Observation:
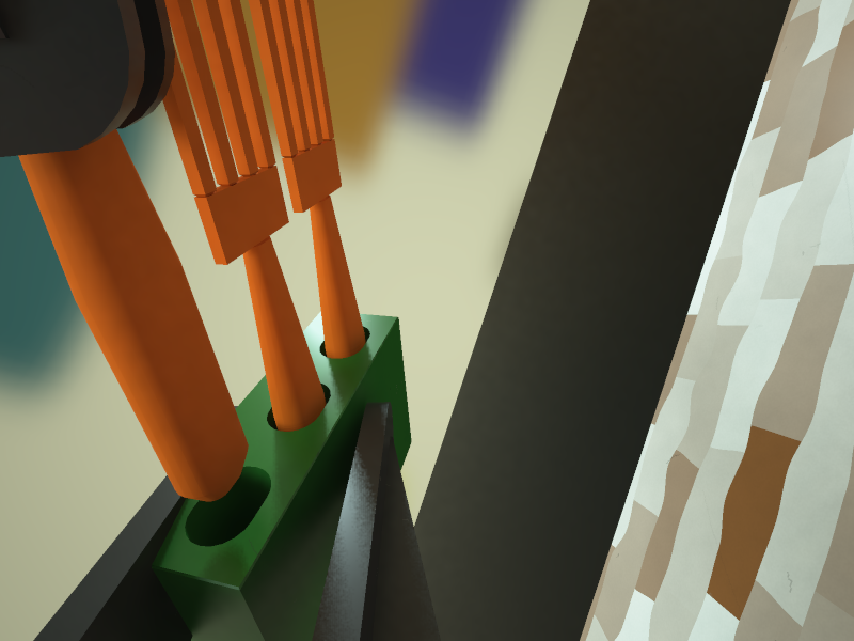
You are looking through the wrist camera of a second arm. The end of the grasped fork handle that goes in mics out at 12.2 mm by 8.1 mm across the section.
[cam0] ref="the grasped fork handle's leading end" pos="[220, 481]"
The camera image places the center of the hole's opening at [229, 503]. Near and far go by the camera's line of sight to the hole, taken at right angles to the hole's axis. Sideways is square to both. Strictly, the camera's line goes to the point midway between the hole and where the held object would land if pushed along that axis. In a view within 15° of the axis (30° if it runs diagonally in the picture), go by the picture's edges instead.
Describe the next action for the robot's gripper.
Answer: It's lined up and straight, so guide it straight in.
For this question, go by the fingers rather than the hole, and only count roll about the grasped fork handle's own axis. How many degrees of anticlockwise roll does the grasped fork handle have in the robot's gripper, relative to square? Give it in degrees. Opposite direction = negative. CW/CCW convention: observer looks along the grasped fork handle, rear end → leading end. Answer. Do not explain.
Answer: -29
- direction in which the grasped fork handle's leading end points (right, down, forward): [0.06, 0.85, 0.52]
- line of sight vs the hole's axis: 44°
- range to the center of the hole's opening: 8.6 cm
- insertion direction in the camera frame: [0.06, 0.85, 0.52]
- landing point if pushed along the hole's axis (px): [229, 502]
